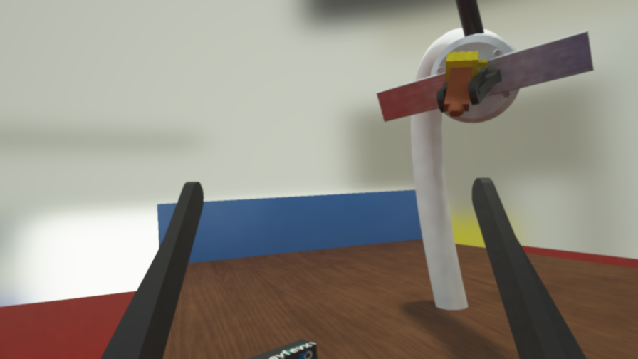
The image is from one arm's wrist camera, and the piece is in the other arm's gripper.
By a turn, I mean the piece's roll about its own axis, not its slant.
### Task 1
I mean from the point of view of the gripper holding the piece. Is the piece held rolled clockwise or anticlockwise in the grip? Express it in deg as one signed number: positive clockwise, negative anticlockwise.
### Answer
-16
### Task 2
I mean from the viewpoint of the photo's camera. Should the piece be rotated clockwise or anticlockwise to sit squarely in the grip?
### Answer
Anticlockwise
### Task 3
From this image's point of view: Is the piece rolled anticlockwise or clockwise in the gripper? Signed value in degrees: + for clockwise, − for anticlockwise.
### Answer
16
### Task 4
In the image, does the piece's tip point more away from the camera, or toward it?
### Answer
Toward
